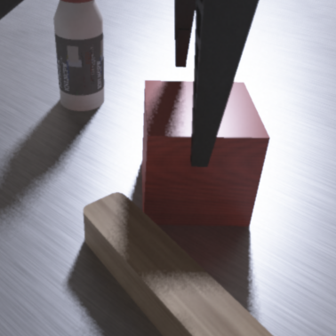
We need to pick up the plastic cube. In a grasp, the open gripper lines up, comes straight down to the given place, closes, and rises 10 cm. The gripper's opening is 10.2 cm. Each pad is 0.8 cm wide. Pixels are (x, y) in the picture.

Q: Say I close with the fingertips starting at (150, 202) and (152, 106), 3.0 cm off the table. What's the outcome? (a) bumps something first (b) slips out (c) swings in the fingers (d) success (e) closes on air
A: d
